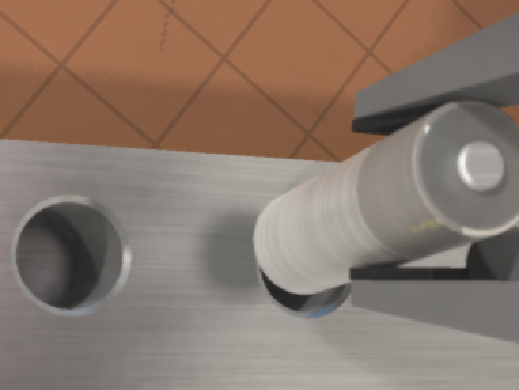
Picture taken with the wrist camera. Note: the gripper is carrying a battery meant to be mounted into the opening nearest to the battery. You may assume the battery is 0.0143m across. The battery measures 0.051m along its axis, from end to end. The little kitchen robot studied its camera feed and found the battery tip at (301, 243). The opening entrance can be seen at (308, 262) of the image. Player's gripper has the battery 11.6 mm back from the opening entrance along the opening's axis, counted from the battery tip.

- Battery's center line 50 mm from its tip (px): (477, 167)
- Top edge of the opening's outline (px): (299, 213)
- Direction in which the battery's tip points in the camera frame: [-0.37, 0.13, 0.92]
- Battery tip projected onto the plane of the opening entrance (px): (269, 249)
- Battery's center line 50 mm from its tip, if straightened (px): (499, 205)
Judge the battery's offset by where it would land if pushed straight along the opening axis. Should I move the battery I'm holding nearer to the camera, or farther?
I should move it farther.
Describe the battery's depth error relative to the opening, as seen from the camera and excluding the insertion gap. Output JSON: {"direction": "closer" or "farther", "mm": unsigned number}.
{"direction": "closer", "mm": 5.7}
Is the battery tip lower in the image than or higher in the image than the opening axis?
Higher
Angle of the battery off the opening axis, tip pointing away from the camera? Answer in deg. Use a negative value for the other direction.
+2
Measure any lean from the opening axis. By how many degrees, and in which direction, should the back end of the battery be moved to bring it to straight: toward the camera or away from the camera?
2°, away from the camera
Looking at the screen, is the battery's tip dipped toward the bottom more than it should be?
Yes
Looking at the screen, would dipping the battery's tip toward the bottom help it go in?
No
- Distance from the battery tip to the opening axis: 6.4 mm
